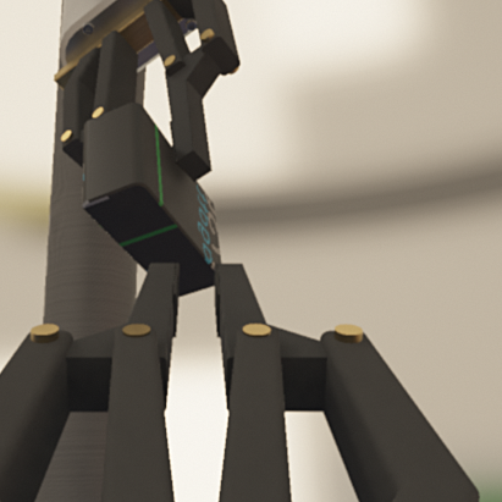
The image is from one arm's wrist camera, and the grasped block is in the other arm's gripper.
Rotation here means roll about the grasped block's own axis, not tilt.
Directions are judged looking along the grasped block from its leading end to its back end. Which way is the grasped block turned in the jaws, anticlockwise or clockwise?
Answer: clockwise
